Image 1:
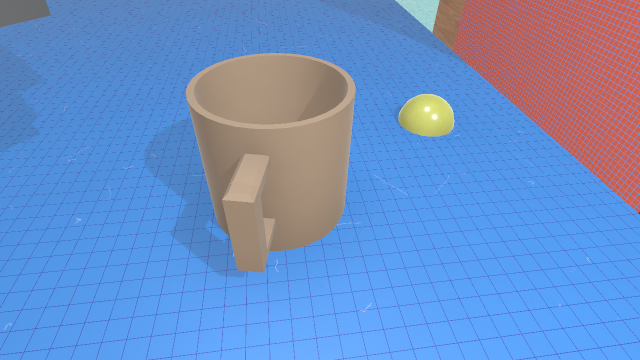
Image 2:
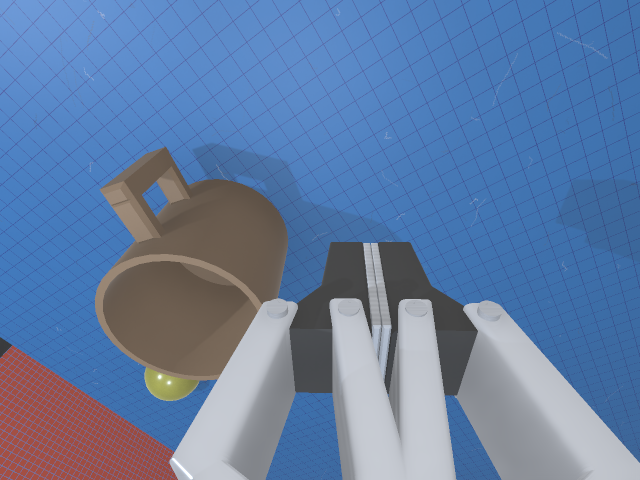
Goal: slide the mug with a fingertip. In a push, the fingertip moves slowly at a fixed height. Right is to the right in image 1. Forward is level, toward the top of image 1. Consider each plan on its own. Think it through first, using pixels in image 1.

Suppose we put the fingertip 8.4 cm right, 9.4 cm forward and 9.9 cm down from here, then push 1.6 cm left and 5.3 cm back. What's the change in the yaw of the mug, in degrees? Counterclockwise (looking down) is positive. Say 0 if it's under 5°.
Center of mass: (275, 164)
Path: (270, 120) to (238, 162)
Looking along the push, its line passes 3.4 cm right of the center of mass.
Pushing on the right turns it counterclockwise.
Answer: 9

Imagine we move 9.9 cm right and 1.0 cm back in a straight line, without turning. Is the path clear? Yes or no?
Path of the gripper's tip: (2, 17) to (264, 32)
Height above the table: 11.2 cm to 11.2 cm
Nothing is in the way.
Answer: Yes

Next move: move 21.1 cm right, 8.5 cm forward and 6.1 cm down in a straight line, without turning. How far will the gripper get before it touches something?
Path of the gripper's tip: (2, 17) to (453, 82)
Height above the table: 11.2 cm to 5.1 cm
After 13.3 cm, a finger hits the mug at (309, 56).
Answer: About 13.3 cm
